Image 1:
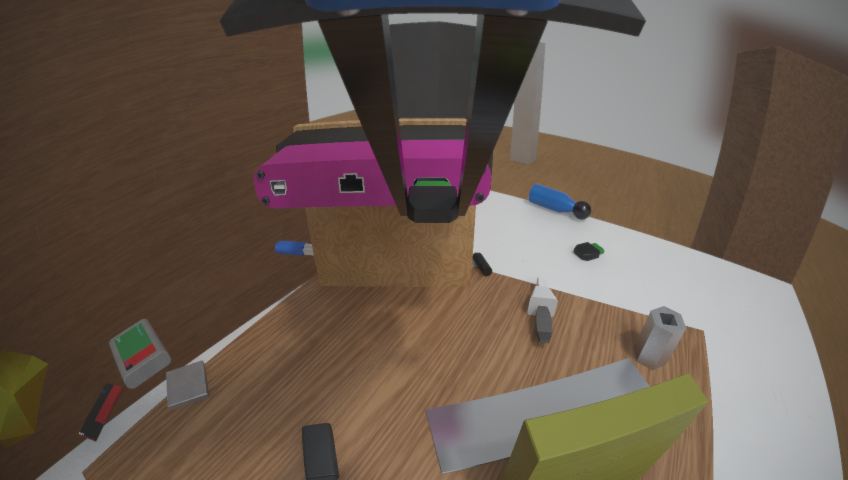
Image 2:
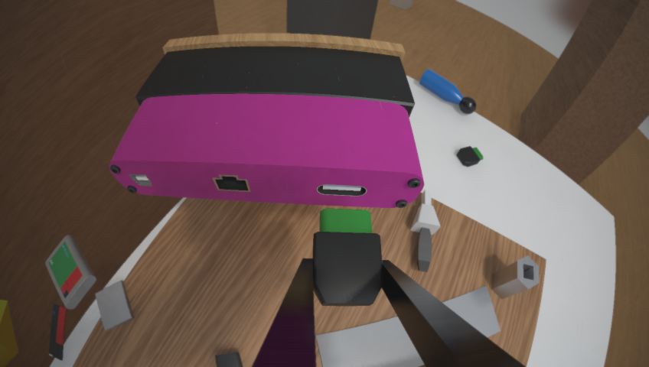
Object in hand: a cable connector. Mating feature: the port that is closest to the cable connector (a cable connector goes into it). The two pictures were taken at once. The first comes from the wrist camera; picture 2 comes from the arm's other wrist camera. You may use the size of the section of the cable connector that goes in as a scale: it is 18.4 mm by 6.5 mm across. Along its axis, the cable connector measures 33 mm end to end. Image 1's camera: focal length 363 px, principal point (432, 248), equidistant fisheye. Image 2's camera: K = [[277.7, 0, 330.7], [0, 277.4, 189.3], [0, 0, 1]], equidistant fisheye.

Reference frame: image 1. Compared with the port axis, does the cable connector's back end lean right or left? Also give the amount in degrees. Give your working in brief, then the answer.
Tip at (432, 187)
30 mm back along its center line: (432, 213)
If it were straight, that would be at (432, 213)
The difference has a component of 0.0 px left
At about 2.35 px/mm, that's 0.0 / 2.35 = 0.0 mm
Its back end leans asin(0.0 / 30) = 0° that way
So: 0 deg
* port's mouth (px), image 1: (431, 183)
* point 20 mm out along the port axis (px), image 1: (431, 199)
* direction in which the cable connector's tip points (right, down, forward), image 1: [0.00, -0.53, 0.85]
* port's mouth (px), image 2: (341, 190)
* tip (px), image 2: (345, 212)
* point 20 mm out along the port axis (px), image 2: (342, 238)
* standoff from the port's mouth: 11.0 mm
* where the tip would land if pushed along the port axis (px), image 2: (344, 186)
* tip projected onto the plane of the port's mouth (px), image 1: (432, 179)
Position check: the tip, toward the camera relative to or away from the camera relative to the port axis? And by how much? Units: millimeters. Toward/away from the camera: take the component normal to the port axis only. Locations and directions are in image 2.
2.5 mm toward
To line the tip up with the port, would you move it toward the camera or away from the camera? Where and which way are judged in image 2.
away
